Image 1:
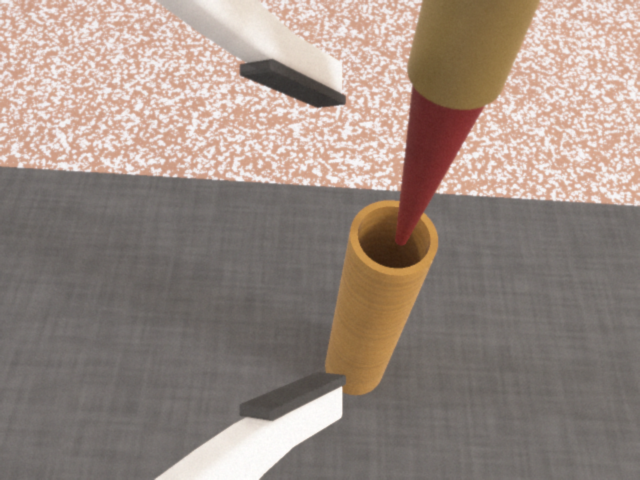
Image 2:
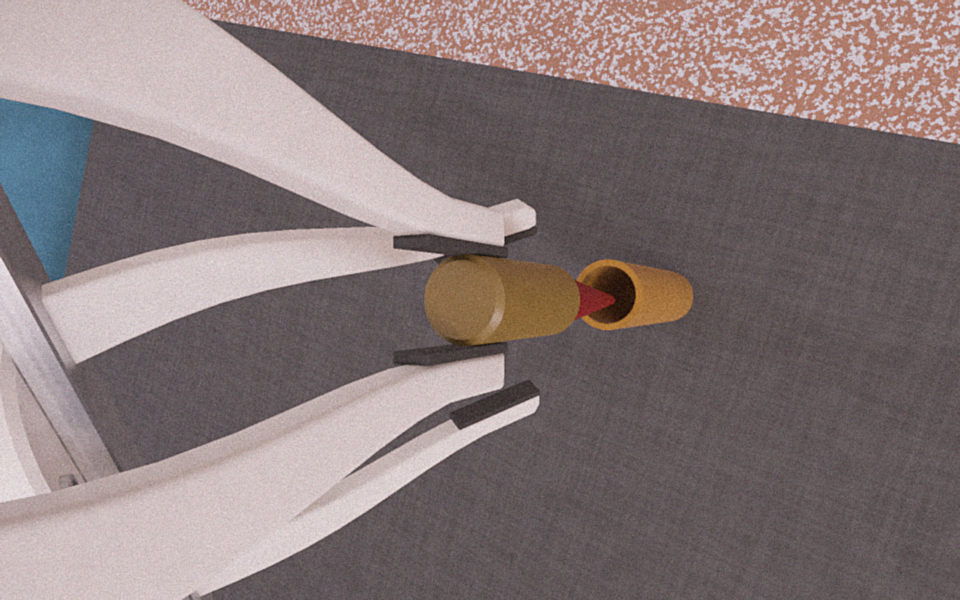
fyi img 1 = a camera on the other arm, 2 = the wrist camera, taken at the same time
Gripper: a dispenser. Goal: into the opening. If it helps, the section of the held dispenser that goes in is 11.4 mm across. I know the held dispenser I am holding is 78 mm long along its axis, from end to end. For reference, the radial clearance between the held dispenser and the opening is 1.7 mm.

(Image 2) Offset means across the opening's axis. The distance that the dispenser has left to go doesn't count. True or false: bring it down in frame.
False

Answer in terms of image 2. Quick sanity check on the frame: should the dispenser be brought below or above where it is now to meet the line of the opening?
Above

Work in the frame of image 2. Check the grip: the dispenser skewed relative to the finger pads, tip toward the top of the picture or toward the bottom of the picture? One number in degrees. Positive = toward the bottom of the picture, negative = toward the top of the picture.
0

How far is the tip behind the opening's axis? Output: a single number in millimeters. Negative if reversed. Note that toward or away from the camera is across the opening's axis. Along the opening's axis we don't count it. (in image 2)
-1.0

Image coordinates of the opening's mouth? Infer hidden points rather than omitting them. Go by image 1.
[394, 236]

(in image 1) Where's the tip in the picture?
[400, 240]

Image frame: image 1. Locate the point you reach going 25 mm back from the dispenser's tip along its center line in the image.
[426, 161]

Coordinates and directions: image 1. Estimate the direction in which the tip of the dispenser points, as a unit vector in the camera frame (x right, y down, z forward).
[-0.06, 0.53, 0.85]

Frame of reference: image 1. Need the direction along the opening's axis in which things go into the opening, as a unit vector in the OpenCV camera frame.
[-0.06, 0.53, 0.85]

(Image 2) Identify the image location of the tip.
[610, 299]

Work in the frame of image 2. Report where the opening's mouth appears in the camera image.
[606, 294]

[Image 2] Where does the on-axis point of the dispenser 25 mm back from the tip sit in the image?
[578, 299]

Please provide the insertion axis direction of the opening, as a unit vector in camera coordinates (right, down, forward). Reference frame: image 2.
[0.46, 0.00, 0.89]

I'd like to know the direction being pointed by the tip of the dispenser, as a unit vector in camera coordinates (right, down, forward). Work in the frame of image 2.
[0.46, 0.00, 0.89]

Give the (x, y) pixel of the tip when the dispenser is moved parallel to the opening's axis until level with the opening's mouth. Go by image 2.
[610, 299]

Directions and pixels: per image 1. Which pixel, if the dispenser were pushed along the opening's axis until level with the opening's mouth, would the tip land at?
[400, 241]

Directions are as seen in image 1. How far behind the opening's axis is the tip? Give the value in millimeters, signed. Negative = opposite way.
-0.6
